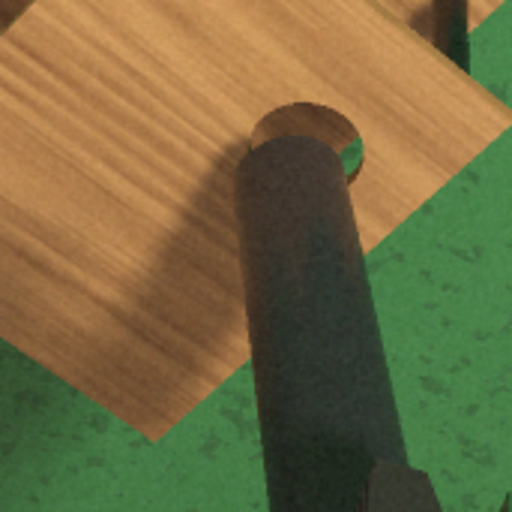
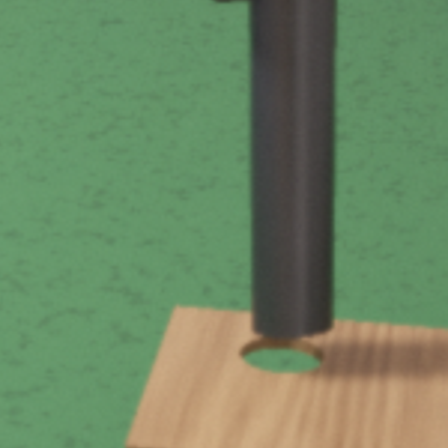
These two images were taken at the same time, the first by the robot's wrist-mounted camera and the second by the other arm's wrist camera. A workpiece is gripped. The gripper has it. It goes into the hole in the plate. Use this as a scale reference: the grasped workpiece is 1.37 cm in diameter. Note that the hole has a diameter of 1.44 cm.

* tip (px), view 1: (288, 182)
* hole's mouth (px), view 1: (305, 152)
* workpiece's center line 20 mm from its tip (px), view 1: (308, 302)
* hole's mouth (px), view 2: (281, 354)
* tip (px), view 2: (292, 328)
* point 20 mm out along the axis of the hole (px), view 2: (292, 244)
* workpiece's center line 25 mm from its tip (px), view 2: (292, 178)
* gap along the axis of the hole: 5 mm
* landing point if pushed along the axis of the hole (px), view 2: (289, 357)
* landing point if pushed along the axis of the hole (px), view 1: (293, 154)
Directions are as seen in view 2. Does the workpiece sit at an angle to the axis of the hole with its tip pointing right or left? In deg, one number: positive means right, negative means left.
5.5
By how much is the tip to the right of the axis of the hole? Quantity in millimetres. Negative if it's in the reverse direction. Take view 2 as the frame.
1
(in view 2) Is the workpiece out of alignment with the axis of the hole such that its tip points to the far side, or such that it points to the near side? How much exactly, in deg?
11.0° to the near side
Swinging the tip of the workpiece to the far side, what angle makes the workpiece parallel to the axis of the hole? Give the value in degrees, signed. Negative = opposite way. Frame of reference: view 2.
11.0
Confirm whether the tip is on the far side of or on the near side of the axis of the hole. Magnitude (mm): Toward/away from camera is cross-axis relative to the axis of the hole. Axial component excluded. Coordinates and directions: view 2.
1 mm to the near side
